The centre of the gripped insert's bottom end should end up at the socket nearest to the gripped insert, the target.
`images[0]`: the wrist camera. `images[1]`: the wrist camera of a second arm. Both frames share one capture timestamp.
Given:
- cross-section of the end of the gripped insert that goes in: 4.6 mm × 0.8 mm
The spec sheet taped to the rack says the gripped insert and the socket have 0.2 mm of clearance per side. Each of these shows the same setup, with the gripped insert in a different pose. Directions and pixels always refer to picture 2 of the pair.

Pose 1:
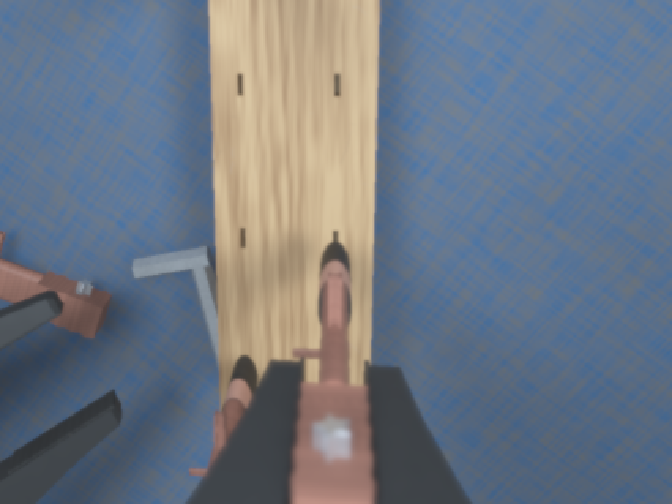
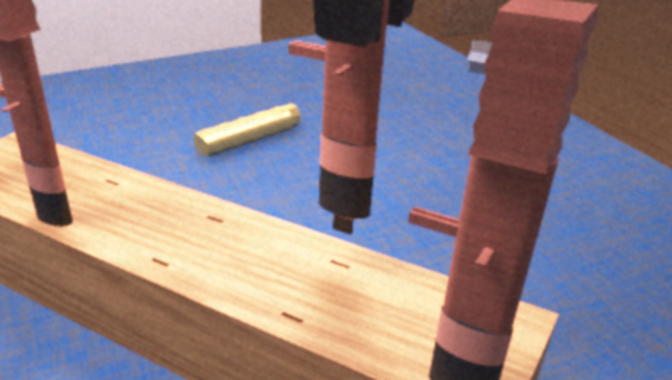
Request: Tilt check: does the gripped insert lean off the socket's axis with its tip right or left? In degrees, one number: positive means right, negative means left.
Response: 0

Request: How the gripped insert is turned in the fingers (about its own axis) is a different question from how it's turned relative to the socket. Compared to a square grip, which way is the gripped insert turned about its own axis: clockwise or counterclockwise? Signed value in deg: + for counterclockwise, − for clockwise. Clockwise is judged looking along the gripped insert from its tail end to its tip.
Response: 0

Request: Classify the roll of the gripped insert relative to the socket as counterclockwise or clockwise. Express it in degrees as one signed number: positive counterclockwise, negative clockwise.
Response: 0

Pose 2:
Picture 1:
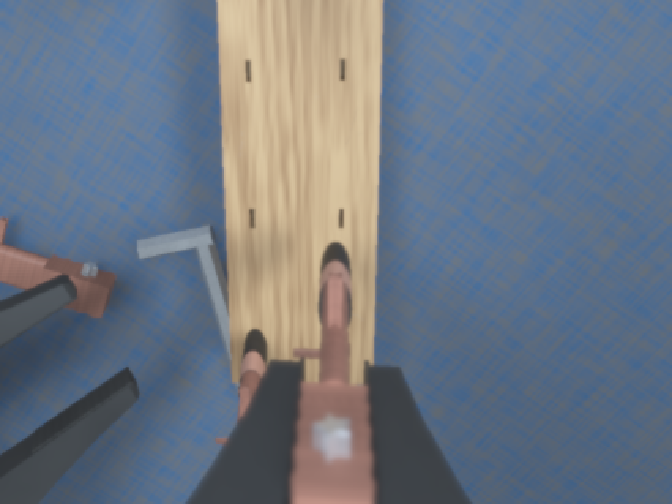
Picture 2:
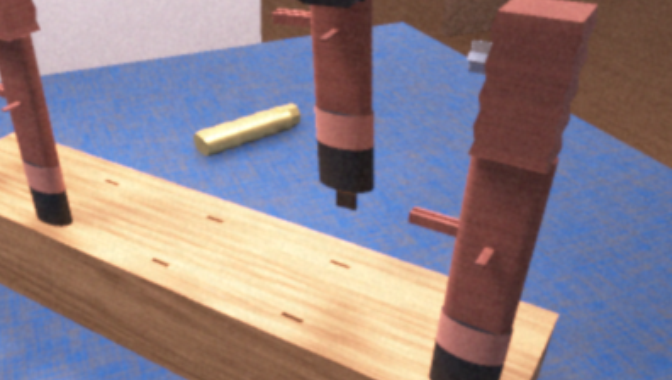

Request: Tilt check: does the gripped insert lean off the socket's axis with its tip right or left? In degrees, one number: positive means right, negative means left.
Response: +4

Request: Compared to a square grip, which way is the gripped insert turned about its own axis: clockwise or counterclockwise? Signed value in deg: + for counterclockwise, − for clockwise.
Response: 0

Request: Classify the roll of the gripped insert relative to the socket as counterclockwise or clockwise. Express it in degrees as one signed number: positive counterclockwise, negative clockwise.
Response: 0

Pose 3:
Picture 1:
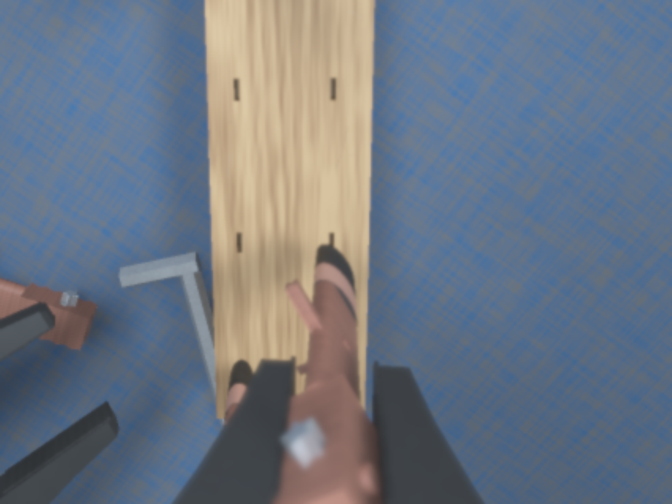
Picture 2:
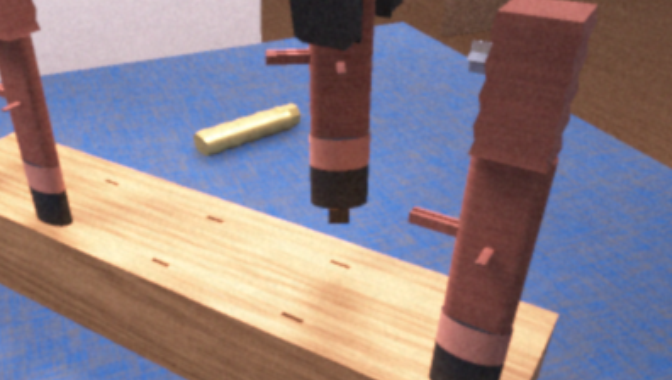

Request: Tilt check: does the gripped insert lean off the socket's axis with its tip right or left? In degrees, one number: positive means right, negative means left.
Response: +2

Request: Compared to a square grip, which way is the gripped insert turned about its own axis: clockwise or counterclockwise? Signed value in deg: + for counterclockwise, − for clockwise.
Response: +30

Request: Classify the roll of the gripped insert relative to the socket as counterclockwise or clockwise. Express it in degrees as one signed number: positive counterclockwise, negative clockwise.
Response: +30

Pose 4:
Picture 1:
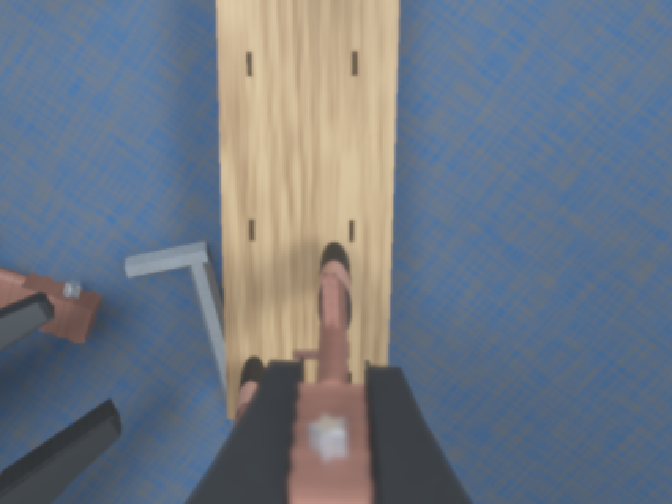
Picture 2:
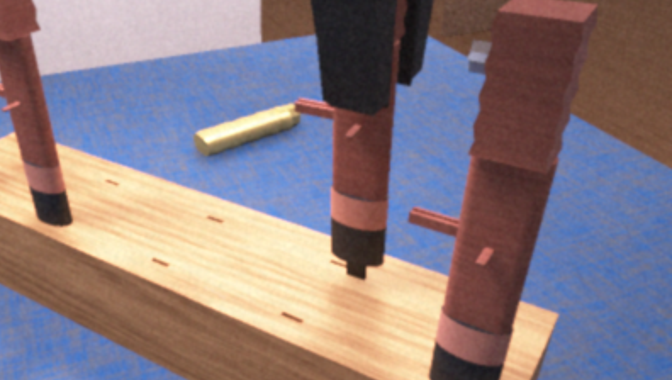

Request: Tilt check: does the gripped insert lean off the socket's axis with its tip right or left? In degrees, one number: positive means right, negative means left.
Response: +2

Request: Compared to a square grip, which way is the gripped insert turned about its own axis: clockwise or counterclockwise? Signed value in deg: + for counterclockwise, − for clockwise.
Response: +3

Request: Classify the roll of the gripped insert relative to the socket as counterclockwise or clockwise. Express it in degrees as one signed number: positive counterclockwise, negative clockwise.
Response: +3

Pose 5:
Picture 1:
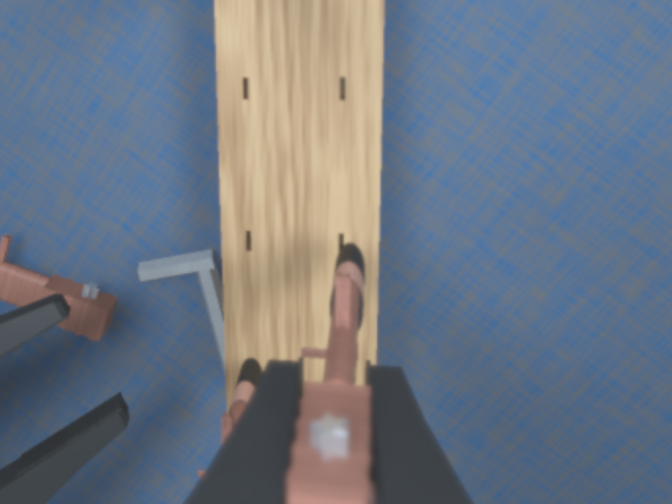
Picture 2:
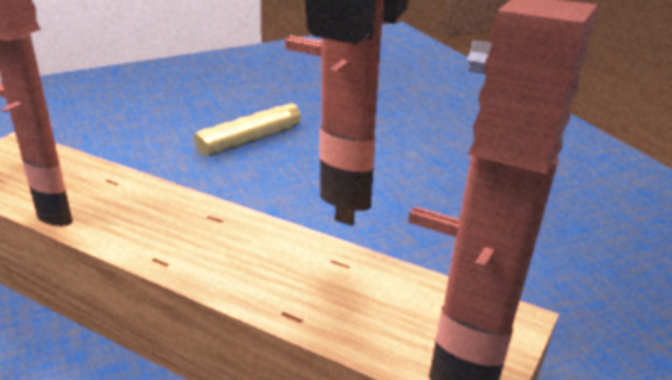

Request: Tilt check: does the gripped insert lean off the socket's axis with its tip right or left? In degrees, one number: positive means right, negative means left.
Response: +1

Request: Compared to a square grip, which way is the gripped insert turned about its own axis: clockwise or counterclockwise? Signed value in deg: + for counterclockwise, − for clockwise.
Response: 0

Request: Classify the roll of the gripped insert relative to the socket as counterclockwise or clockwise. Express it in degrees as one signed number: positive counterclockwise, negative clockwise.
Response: 0

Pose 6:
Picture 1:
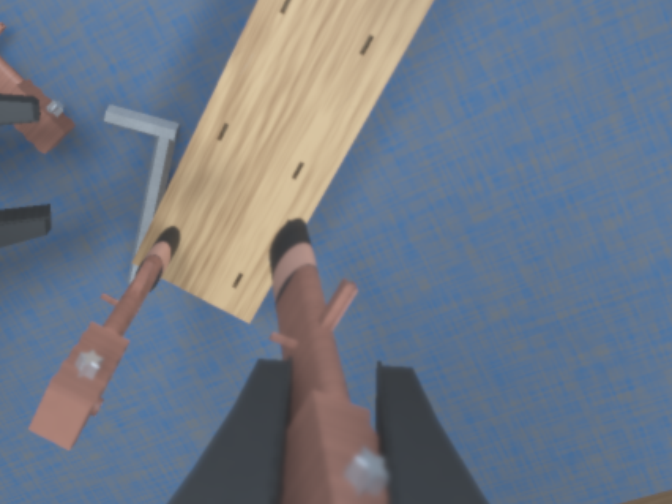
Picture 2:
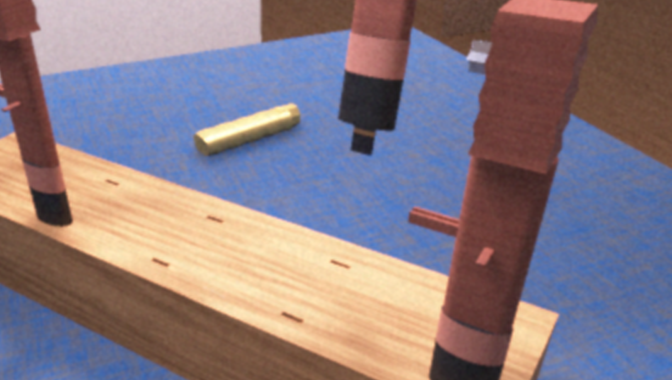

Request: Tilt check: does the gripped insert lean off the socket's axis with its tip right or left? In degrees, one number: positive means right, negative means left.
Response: -5

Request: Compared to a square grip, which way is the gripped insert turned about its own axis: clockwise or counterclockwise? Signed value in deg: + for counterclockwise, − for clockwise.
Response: -28

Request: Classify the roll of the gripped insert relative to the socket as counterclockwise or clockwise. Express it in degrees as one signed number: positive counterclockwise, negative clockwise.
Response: 0
